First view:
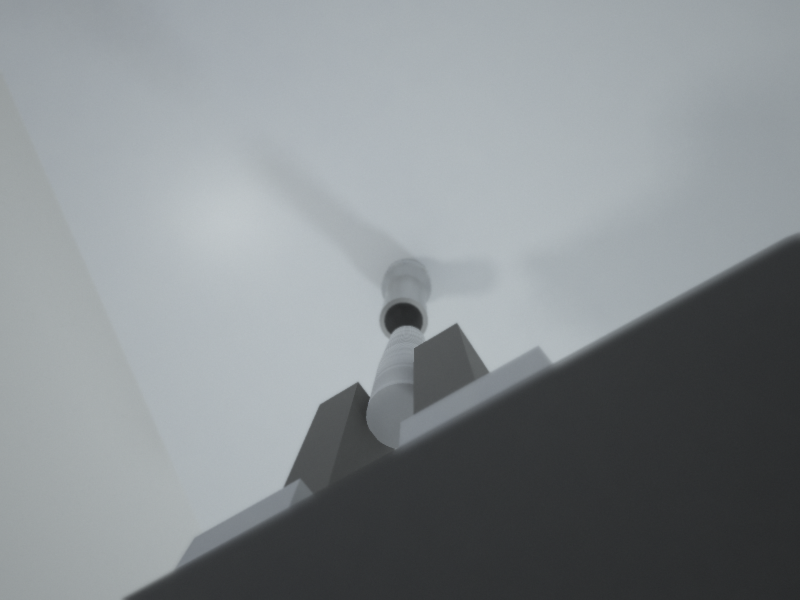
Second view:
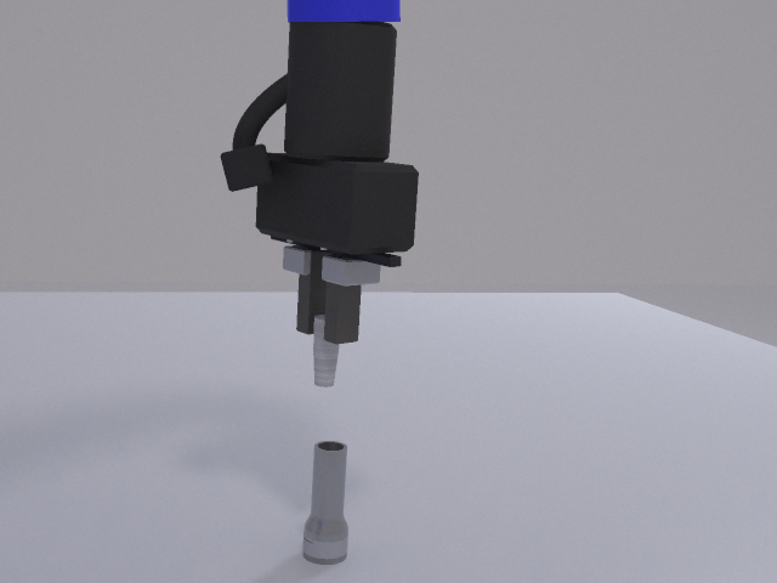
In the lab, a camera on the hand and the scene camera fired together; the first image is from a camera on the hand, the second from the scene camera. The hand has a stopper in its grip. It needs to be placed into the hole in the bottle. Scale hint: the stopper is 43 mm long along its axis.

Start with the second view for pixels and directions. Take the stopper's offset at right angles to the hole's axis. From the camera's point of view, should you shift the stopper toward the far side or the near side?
The near side
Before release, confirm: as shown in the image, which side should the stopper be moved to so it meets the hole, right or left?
Right
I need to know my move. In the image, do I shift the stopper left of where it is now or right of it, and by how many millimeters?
Right of it, 6 mm
